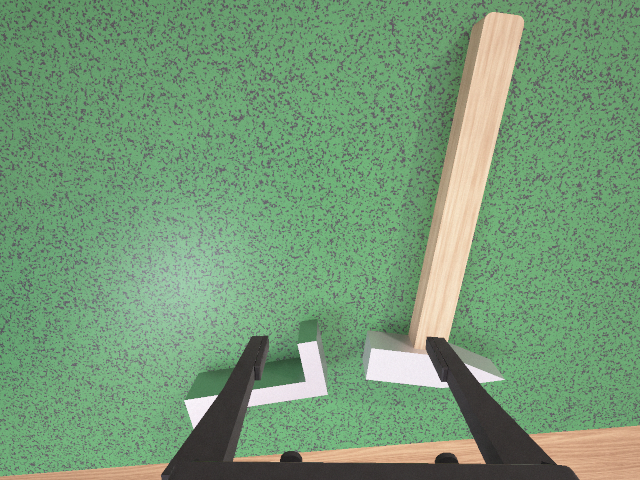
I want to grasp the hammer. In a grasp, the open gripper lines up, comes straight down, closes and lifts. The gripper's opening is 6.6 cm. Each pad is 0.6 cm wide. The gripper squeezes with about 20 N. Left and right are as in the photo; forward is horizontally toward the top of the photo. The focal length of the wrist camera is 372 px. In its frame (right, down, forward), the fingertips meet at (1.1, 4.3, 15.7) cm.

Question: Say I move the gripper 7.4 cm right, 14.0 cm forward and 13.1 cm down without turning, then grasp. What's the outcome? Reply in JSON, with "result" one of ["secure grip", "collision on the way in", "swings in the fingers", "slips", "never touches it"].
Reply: {"result": "collision on the way in"}

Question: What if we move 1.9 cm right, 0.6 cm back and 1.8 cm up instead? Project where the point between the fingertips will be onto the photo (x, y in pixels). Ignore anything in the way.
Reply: (399, 379)

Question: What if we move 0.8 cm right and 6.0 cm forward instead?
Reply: (370, 199)

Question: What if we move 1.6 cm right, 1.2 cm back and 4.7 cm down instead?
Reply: (370, 316)

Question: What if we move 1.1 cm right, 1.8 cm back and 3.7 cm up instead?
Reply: (385, 447)

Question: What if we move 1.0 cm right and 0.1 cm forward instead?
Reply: (370, 340)

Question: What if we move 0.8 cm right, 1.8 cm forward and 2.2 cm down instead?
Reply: (362, 282)

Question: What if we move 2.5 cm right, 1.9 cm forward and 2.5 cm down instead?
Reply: (398, 278)

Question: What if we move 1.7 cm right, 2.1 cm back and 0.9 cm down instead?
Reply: (381, 371)
